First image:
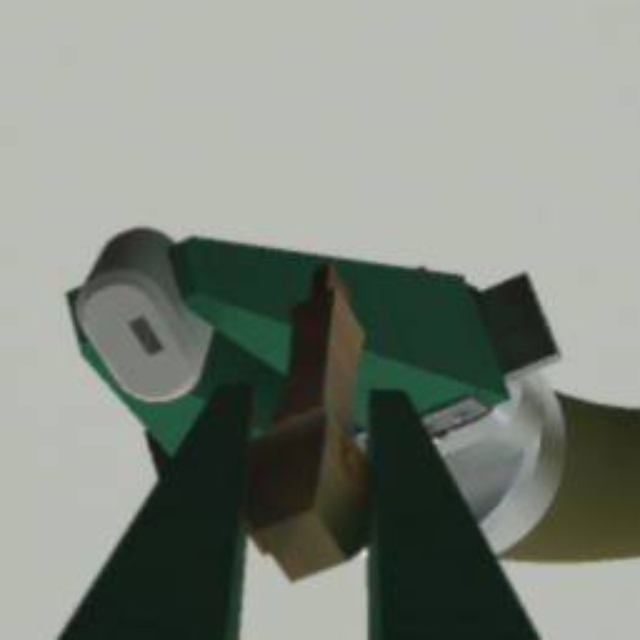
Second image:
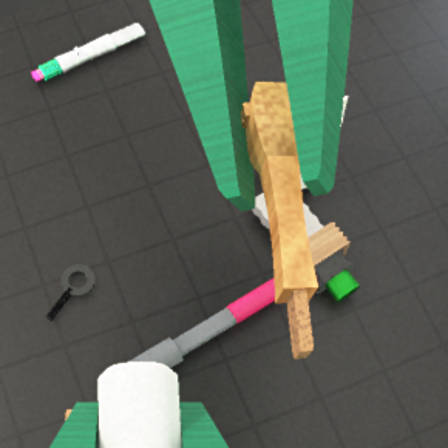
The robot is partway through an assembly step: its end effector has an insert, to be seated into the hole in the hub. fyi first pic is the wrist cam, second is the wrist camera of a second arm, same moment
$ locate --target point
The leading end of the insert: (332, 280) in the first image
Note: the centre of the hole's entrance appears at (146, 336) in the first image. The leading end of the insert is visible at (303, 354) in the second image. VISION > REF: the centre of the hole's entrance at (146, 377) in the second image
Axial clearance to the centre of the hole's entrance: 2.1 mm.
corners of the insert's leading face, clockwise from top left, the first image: (316, 269), (330, 262), (347, 292), (333, 298)
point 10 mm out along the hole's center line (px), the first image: (132, 371)
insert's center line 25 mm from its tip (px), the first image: (321, 376)
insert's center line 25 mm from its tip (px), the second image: (287, 228)
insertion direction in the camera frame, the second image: [0.04, 0.91, -0.42]
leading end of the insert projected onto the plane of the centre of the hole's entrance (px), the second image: (304, 365)
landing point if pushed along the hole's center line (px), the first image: (333, 274)
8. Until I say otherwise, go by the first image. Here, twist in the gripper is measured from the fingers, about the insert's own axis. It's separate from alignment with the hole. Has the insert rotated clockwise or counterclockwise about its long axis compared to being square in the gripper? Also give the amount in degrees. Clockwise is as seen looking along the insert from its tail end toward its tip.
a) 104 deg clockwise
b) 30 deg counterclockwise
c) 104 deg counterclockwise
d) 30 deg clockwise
b
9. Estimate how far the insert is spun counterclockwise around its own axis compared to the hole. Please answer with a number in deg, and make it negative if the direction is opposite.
0
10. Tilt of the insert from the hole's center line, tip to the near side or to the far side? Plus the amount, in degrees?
1 deg to the near side
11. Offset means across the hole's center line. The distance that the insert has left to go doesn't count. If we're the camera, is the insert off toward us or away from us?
toward us
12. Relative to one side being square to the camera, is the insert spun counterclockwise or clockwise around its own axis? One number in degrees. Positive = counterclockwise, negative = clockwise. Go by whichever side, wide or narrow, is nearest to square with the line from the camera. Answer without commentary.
34
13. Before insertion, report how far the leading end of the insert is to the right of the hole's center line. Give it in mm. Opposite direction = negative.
22.5
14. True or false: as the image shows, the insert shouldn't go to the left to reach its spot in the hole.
False
